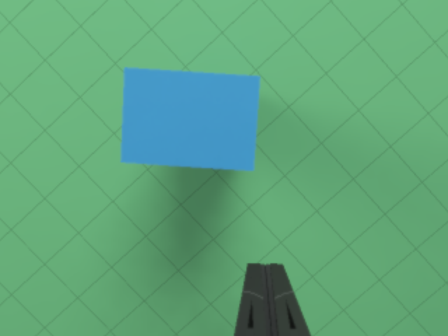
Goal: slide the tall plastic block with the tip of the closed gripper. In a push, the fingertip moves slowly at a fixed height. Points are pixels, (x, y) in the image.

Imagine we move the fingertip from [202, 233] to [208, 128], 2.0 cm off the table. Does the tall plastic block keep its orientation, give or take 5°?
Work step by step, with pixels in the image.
In the image, it goes mostly up.
The center of mass is at [204, 115]. Projected to the push's height, it's at [209, 114].
The push's line passes through the center of mass.
Pushing up, through the center of mass, slides it with almost no turn.
Answer: Yes
